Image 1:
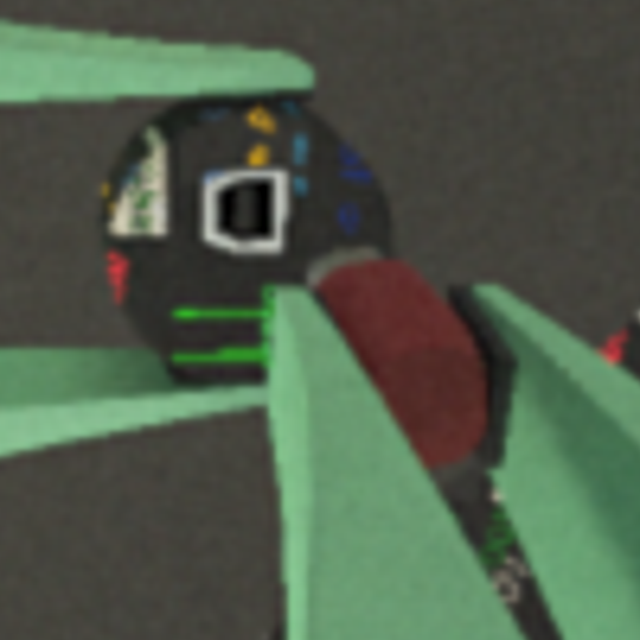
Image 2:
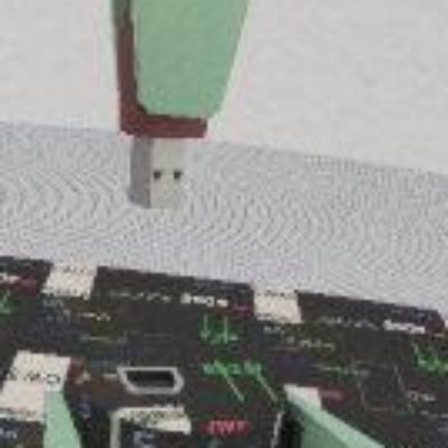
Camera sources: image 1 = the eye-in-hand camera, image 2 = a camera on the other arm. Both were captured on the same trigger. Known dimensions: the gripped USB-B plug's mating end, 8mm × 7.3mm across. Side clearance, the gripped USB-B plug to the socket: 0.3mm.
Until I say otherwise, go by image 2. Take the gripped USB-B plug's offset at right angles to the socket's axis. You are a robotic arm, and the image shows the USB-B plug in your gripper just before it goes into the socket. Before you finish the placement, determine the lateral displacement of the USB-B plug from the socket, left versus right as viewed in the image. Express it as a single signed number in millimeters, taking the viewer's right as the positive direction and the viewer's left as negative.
-1.3 mm
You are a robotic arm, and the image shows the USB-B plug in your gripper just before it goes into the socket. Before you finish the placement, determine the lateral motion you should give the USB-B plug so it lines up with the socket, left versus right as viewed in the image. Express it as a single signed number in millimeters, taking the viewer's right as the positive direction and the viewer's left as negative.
+1.3 mm
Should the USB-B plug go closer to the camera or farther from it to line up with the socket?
Closer
